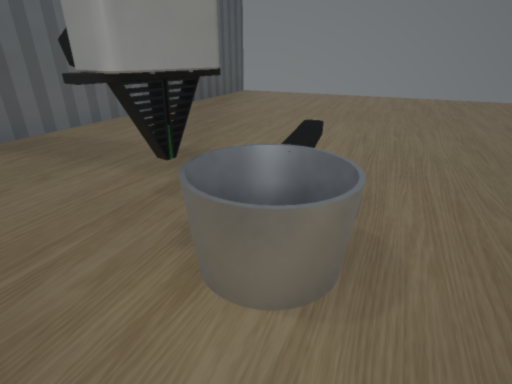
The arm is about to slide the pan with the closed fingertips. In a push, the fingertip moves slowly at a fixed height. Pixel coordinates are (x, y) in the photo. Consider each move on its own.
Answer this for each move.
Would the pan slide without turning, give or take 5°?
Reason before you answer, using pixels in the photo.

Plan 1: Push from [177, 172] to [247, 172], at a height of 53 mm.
Center of mass: [273, 216]
Looking along the push, its line passes 21 mm left of the center of mass.
Pushing on the left turns it clockwise.
Answer: No.

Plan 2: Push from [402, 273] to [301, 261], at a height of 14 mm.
Center of mass: [273, 216]
Looking along the push, its line passes 28 mm left of the center of mass.
Pushing on the left turns it clockwise.
Answer: No.
